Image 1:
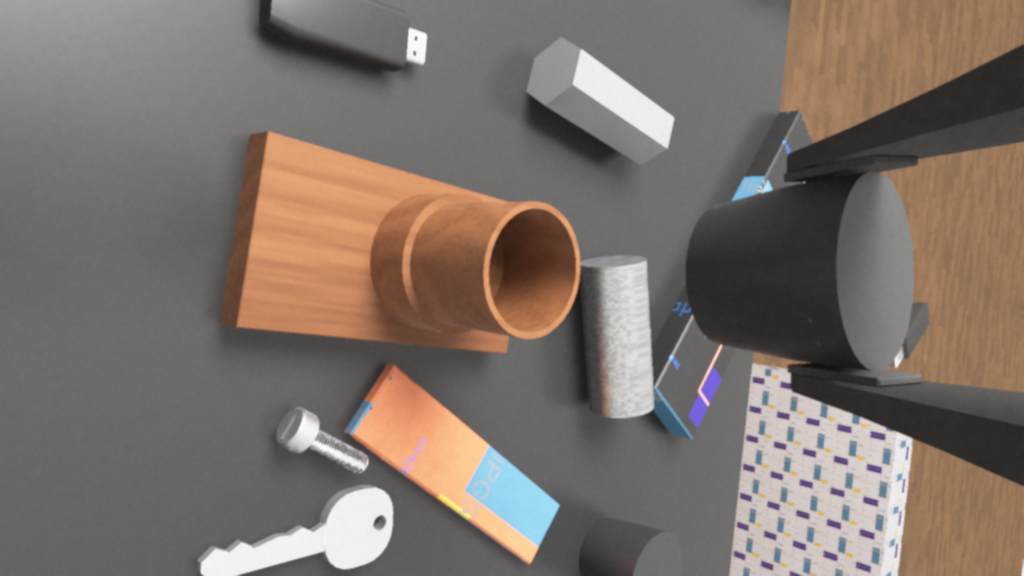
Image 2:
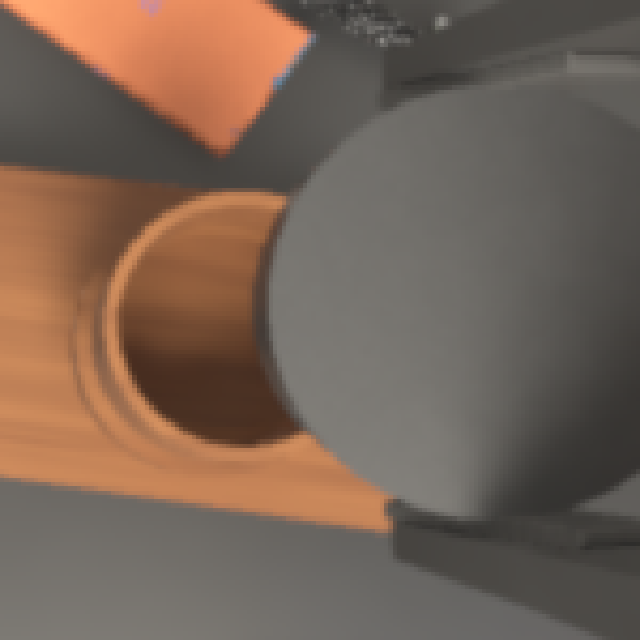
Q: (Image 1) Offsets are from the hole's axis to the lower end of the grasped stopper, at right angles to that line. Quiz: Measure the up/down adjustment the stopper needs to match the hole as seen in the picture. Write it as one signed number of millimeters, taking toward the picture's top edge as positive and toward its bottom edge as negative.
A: -2.1 mm
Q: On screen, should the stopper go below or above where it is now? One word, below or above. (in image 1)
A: below
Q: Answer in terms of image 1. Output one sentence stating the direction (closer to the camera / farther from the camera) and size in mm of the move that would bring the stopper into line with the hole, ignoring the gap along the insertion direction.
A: Move it 5.2 mm farther from the camera.
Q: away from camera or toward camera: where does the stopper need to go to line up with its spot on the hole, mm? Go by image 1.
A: away from camera, 5.2 mm
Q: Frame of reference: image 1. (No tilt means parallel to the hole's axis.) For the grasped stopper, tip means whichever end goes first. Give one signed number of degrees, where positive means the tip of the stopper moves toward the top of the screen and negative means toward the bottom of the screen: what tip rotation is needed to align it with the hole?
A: 5
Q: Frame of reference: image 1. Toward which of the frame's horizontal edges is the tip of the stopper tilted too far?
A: Toward the bottom edge
